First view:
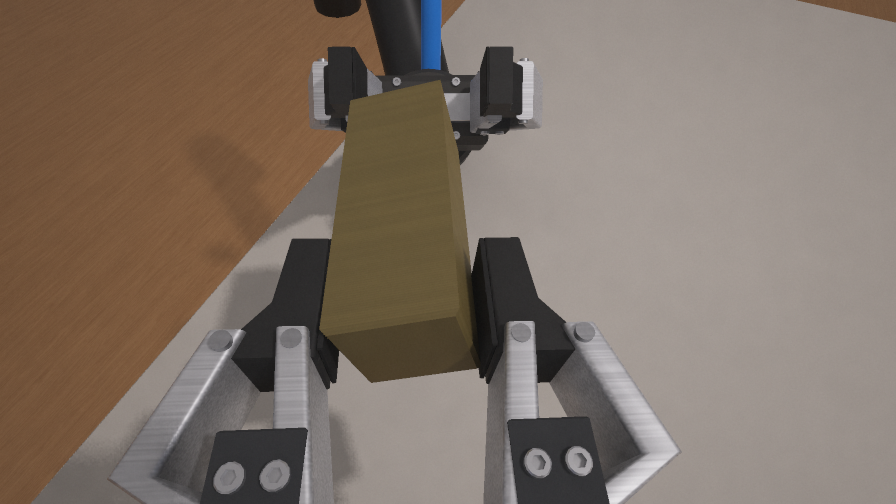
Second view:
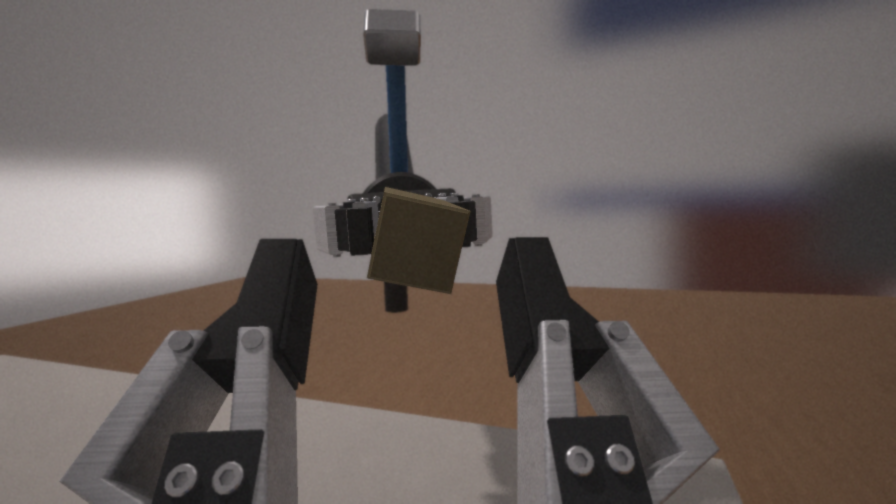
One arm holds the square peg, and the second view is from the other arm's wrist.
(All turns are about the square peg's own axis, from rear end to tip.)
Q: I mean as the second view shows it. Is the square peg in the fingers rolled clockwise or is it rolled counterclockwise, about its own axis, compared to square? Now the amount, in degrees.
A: 15.8° clockwise
